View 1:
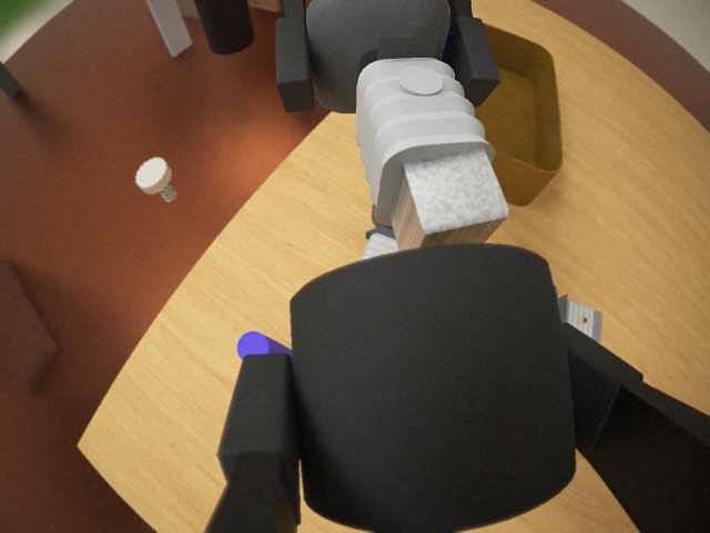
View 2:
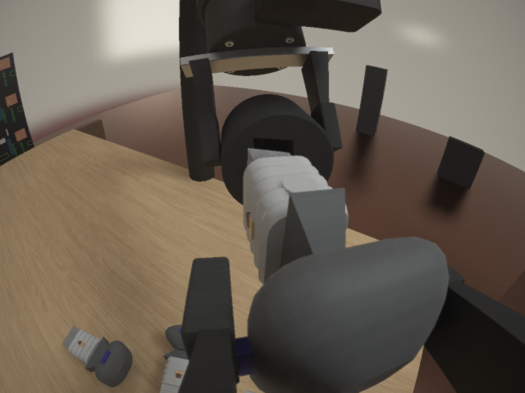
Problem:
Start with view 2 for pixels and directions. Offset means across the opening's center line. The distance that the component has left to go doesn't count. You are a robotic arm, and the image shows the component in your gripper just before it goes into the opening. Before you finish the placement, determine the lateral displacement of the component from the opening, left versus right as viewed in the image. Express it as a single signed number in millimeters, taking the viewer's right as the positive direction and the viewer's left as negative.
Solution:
-5.5 mm

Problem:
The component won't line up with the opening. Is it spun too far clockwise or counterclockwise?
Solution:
It's spun 6° too far clockwise.

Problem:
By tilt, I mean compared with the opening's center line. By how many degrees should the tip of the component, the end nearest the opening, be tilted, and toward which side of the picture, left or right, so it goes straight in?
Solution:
5° to the right
